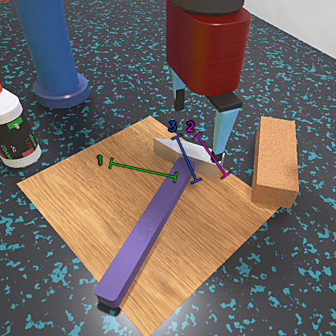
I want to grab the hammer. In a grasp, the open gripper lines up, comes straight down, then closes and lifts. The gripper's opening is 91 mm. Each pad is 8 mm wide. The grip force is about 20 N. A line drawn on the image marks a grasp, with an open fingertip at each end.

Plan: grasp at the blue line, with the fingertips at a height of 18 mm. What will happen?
It's held firmly, and lifts cleanly.
